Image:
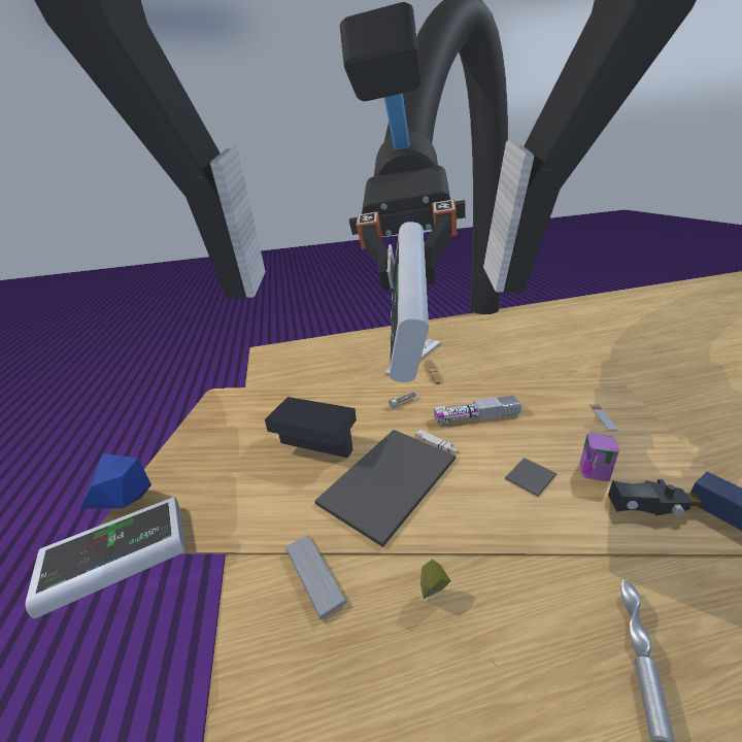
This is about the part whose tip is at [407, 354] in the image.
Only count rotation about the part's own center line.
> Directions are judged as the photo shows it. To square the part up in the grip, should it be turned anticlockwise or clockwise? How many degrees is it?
16° anticlockwise
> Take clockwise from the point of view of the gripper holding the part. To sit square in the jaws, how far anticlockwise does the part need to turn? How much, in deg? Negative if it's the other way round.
-16
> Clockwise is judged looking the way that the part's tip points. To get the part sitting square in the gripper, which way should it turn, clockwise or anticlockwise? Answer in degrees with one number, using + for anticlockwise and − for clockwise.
-16
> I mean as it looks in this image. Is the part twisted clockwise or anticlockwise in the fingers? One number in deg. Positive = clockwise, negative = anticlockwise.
16
